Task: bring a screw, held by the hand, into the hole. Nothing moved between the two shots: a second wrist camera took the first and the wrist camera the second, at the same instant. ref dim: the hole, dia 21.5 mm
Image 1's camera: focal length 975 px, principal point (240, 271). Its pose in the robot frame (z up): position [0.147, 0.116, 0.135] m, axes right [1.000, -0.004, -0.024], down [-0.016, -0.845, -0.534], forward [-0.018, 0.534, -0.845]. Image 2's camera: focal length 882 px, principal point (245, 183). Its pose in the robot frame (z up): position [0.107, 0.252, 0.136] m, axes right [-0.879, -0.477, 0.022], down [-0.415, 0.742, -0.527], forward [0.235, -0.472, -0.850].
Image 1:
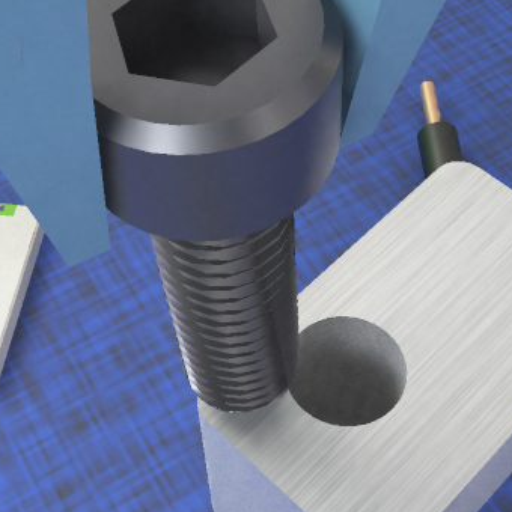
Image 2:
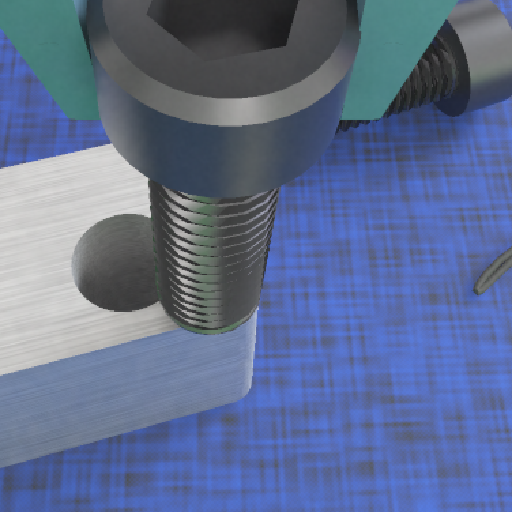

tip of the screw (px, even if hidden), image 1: (241, 362)
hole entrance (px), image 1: (345, 369)
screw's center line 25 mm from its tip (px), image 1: (230, 287)
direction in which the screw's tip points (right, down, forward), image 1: [0.07, 0.53, 0.84]
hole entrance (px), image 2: (126, 261)
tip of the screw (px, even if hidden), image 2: (208, 287)
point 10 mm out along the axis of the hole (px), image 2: (121, 236)
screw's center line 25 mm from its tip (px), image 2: (212, 223)
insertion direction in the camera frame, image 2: [-0.02, 0.53, 0.85]
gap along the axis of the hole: 5.1 mm
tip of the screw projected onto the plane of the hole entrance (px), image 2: (209, 298)
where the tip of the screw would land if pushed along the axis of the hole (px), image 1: (242, 376)

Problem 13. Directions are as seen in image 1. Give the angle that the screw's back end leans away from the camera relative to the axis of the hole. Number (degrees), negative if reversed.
0

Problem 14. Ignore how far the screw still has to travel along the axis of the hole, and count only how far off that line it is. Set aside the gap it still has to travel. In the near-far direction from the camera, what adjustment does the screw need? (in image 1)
Move it farther from the camera.

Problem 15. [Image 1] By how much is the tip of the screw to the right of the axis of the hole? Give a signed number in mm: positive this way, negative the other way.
-17.9

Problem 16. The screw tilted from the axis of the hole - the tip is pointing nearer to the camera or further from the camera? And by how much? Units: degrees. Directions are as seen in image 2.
further, 1°

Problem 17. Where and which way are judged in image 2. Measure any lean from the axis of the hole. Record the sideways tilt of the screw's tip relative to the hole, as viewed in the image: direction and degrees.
Left, 2°

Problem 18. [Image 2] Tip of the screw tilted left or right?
Left
